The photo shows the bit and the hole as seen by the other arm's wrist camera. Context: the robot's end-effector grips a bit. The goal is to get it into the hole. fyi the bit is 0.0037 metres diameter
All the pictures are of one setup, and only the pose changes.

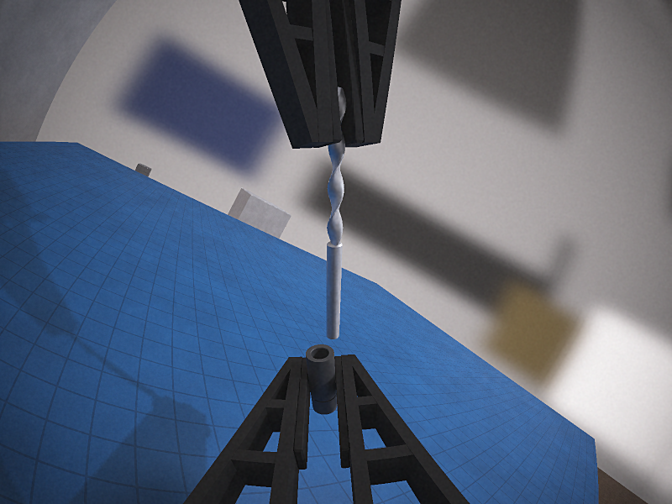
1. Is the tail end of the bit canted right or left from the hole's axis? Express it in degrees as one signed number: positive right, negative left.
3.0
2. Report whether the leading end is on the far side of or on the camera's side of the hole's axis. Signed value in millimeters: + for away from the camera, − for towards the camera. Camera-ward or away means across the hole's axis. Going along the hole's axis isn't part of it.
2.0
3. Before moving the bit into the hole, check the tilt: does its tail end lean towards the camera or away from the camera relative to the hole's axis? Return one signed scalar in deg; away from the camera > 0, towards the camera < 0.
-5.6
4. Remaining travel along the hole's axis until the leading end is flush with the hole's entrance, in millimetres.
4.3 mm

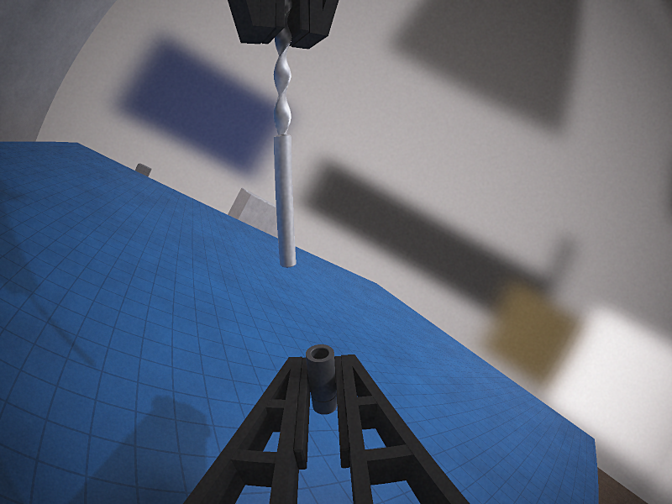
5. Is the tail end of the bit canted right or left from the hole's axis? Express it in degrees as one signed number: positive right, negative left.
1.8
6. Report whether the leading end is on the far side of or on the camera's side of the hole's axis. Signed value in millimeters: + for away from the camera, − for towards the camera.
-4.1
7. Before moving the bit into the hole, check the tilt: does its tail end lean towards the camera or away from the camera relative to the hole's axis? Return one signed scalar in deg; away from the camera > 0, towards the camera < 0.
0.9
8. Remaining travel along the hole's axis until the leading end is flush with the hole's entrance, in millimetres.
29.0 mm

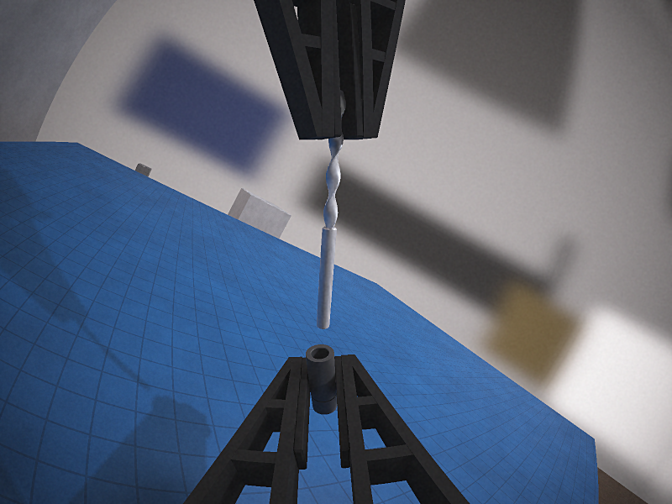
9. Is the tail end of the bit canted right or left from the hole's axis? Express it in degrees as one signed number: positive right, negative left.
6.8
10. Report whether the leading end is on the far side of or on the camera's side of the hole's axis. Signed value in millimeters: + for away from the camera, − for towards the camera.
3.7
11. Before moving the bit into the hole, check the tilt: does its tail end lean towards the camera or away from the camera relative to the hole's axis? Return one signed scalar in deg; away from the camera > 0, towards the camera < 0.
3.6
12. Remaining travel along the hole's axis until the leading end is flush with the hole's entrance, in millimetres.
6.6 mm

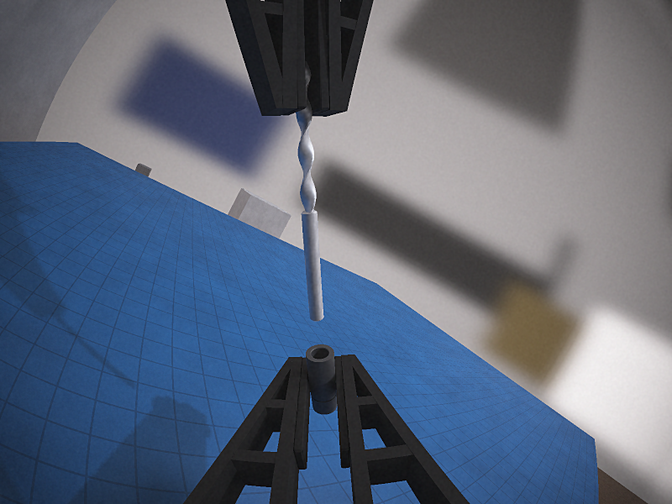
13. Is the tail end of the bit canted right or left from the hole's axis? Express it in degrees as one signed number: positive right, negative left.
0.0
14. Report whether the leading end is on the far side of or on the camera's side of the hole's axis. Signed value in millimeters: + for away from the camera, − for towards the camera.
0.0
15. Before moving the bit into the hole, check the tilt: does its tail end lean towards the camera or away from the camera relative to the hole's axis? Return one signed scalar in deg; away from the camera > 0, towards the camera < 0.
0.0
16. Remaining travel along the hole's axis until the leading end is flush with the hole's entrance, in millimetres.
11.8 mm

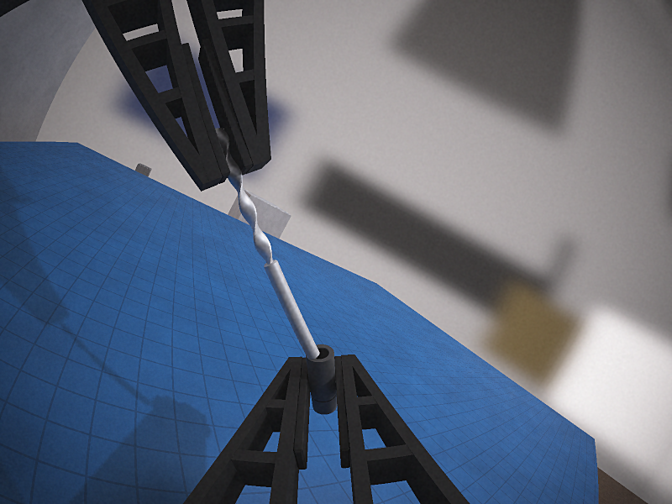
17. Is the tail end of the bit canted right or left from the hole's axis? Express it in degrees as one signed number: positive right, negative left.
-17.5
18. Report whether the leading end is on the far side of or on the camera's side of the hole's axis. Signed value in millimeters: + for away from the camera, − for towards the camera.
-3.1
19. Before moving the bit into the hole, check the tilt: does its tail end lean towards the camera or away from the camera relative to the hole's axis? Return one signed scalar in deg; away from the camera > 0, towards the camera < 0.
6.9
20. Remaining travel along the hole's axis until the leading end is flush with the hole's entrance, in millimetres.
1.6 mm

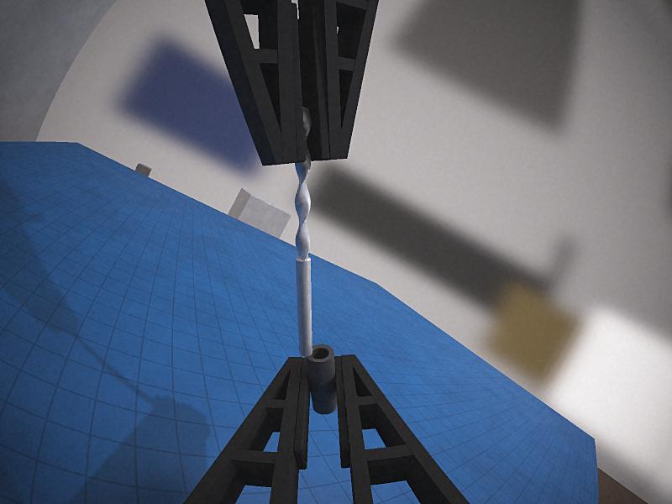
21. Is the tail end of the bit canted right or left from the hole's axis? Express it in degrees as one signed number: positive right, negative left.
3.6
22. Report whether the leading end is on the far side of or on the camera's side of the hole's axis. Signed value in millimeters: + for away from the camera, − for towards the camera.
-0.7
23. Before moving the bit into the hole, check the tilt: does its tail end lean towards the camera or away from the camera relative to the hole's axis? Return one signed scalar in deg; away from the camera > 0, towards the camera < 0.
1.2
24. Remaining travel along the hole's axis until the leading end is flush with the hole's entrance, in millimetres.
0.8 mm

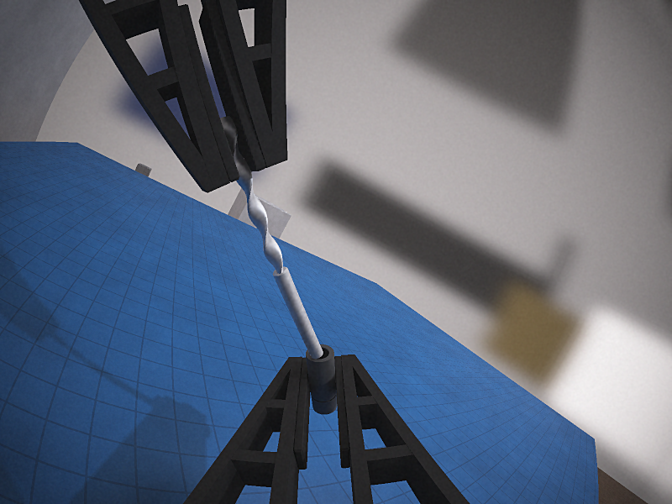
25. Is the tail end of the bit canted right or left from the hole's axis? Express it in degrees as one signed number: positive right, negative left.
-13.7
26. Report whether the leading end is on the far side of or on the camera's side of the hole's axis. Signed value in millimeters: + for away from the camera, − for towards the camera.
-1.7
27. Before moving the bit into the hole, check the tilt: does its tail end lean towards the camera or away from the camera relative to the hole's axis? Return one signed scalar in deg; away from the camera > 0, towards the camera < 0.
-6.5
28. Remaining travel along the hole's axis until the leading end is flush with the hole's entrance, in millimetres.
0.9 mm

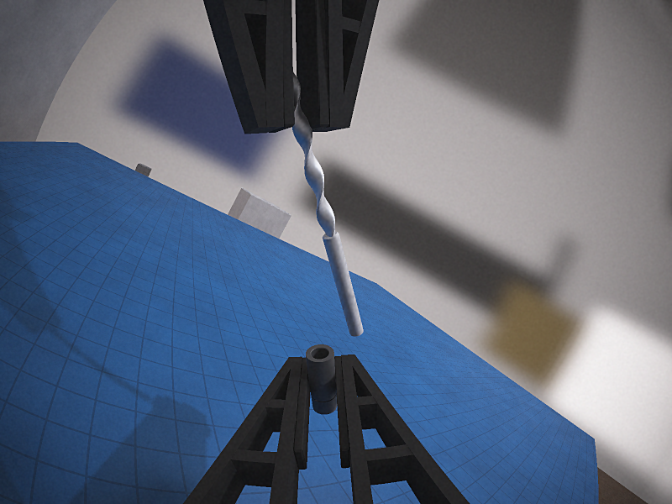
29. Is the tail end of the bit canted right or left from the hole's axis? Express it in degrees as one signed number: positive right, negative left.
-11.5
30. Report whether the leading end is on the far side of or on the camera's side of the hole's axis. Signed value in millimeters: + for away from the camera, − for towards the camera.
-2.5
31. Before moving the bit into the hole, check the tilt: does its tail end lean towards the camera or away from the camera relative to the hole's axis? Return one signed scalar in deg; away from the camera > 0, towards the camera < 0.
-6.4
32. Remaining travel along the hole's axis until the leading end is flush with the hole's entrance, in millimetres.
8.4 mm
